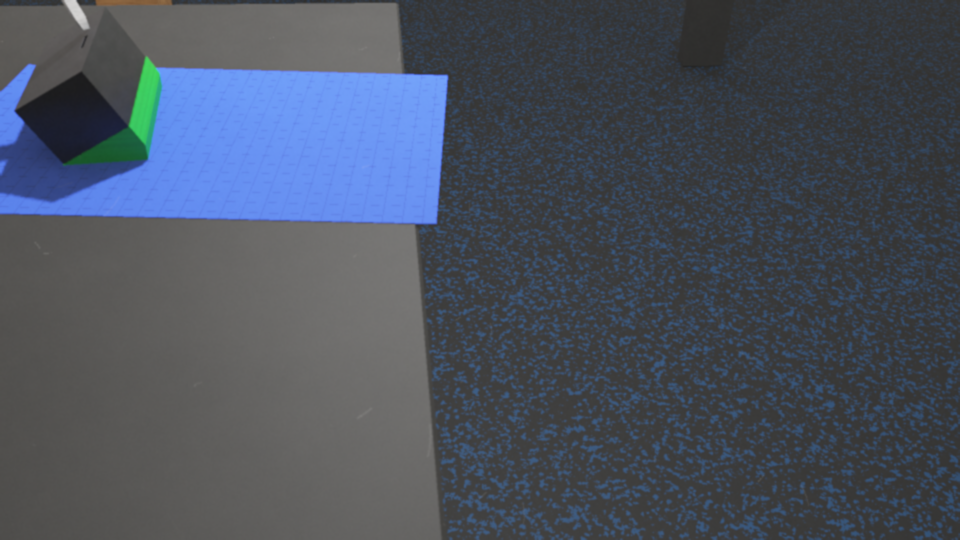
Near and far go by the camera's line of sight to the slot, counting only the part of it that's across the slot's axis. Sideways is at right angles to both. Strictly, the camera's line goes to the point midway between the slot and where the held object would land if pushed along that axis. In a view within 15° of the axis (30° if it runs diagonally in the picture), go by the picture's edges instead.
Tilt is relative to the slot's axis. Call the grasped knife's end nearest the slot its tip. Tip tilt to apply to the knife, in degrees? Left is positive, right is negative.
-9°

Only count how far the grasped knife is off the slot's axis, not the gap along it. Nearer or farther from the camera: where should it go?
nearer

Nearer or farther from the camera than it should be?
farther

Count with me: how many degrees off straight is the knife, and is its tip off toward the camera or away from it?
16 degrees, toward the camera.

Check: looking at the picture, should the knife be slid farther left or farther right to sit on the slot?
Farther left

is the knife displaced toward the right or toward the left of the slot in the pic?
toward the right

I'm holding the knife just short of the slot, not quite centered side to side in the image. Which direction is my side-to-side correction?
Leftward.
